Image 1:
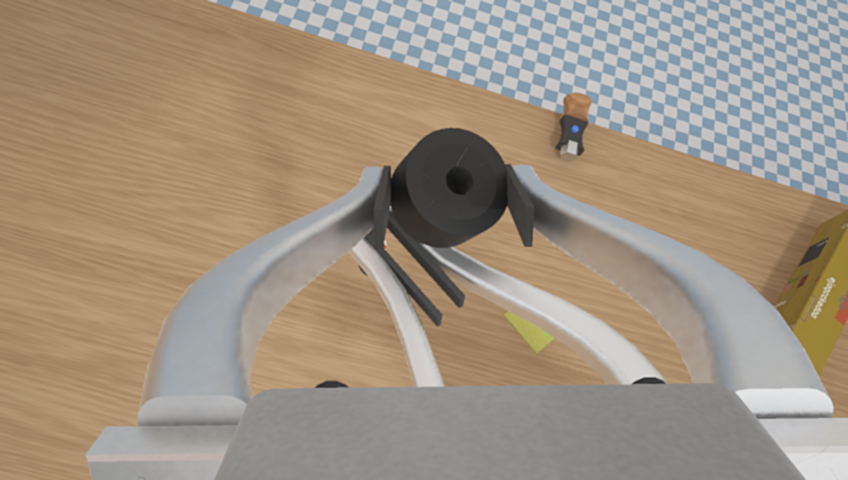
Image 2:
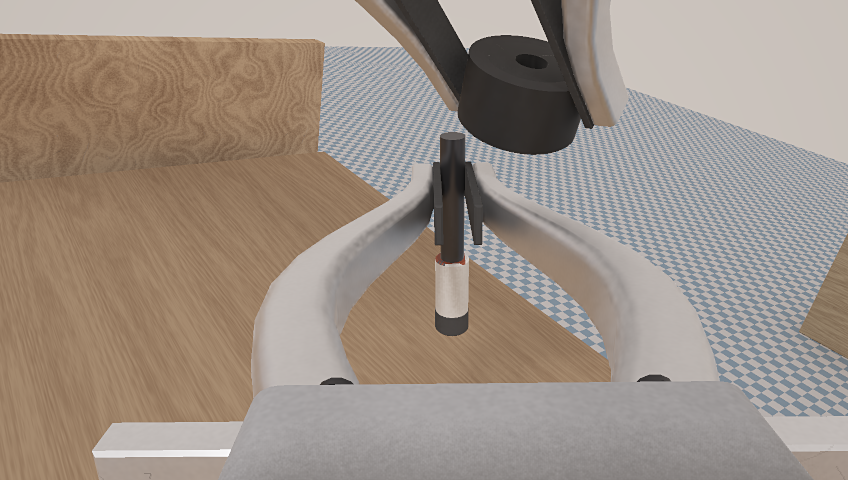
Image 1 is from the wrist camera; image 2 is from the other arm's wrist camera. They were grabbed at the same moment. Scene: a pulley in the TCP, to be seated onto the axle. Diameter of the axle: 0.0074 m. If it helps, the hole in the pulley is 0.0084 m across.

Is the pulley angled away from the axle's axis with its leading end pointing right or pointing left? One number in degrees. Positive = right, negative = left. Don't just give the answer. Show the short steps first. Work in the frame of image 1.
Leading end at [437, 198]
10 mm back along its center line: [449, 188]
If it were straight, that would be at [441, 185]
The difference has a component of 8.9 px right
At about 3.41 px/mm, that's 8.9 / 3.41 = 2.6 mm
Its rear end leans asin(2.6 / 10) = 15° that way, so its leading end points left
So: -15

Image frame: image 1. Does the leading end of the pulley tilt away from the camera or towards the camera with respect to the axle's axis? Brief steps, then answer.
Leading end at [437, 198]
10 mm back along its center line: [449, 188]
If it were straight, that would be at [441, 185]
The difference has a component of 1.1 px towards the camera
At about 3.17 px/mm, that's 1.1 / 3.17 = 0.3 mm
Its rear end leans asin(0.3 / 10) = 2° that way, so its leading end points away from the camera
So: Away

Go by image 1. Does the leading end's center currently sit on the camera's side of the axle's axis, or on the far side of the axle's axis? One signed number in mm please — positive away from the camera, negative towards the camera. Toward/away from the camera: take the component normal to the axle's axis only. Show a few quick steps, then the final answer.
Image 1: leading end at [437, 198], axle at [372, 208]
Image 2: leading end at [515, 123], axle at [452, 135]
Let g be the gap along the axis, d the offset away from image 1's camera, and s the offset to the right in image 1
s ≈ 19.8 mm
In image 1 it looks 3.3 mm out along the axis: 0.34 g + 0.93 d - 0.14 s = 3.3
In image 2 it looks 3.1 mm out along the axis: 0.95 g + 0.22 d - 0.22 s = 3.1
Solving: g = 6.9 mm, d = 4.0 mm
So: 4.0
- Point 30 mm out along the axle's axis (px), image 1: [372, 170]
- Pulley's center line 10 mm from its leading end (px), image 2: [524, 89]
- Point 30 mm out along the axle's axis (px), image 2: [453, 27]
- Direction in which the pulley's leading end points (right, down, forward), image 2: [-0.14, 0.76, 0.63]
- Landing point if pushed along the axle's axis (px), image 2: [514, 148]
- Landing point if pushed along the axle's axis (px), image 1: [435, 205]
